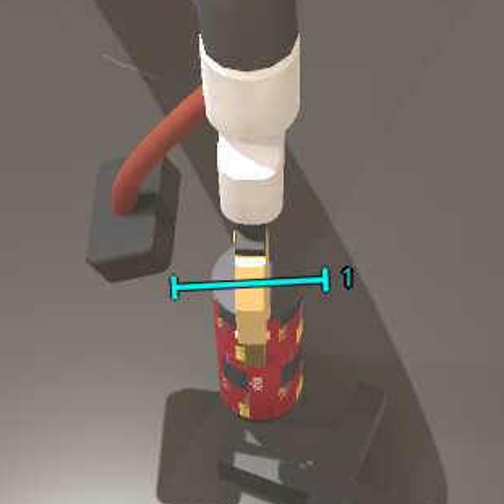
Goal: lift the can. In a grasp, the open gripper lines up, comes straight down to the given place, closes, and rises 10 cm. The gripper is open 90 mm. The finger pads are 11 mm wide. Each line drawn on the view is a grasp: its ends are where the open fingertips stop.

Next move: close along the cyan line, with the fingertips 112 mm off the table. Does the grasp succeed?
Yes.
